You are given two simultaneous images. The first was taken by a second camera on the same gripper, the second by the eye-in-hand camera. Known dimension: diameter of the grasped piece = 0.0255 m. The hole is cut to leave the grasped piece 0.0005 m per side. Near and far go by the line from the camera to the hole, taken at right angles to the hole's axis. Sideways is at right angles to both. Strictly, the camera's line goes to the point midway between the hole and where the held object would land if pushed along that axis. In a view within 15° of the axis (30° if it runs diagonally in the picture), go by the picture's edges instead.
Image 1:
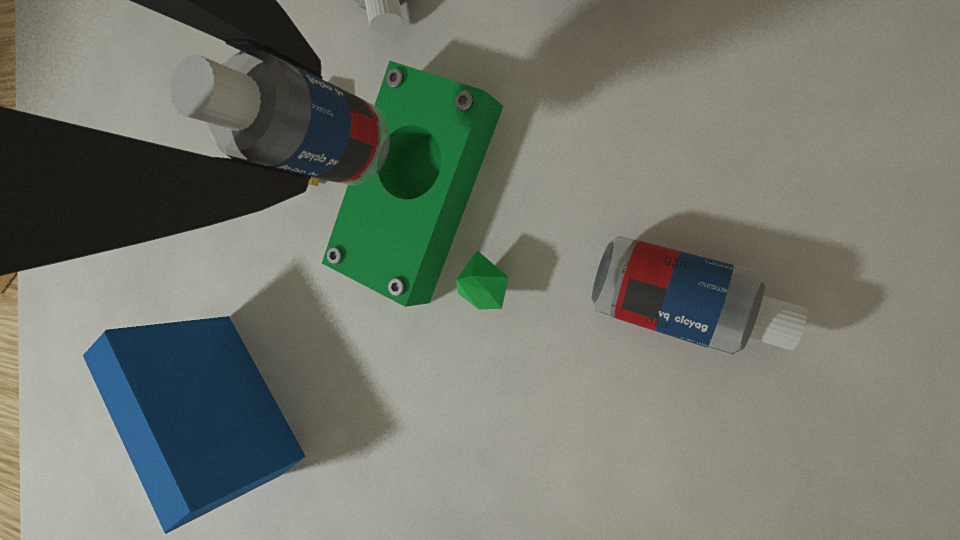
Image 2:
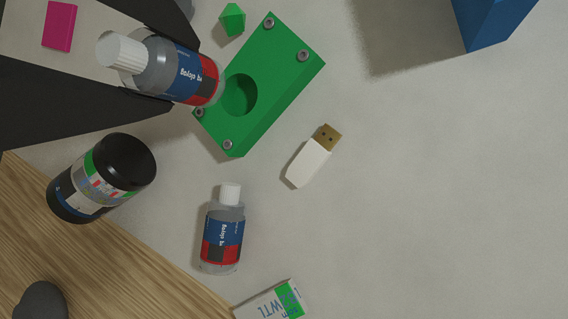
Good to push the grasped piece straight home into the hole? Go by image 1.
Yes. It's lined up and straight, so push it straight in.
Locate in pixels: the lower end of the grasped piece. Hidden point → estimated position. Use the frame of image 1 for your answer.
(357, 144)
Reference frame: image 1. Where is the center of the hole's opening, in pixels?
(408, 162)
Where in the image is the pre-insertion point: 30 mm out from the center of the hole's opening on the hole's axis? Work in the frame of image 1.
(358, 144)
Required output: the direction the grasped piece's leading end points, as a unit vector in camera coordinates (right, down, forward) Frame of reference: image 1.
[0.39, -0.01, 0.92]
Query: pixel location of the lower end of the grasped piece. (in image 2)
(207, 83)
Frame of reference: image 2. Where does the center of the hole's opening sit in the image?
(238, 95)
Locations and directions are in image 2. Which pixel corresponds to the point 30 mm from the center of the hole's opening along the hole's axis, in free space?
(208, 84)
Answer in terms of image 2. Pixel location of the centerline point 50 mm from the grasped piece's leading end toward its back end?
(123, 54)
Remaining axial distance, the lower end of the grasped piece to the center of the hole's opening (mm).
30.7 mm
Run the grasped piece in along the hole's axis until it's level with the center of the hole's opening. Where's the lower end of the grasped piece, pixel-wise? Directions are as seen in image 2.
(237, 94)
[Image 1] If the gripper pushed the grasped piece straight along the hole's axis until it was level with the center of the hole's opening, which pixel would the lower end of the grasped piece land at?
(409, 162)
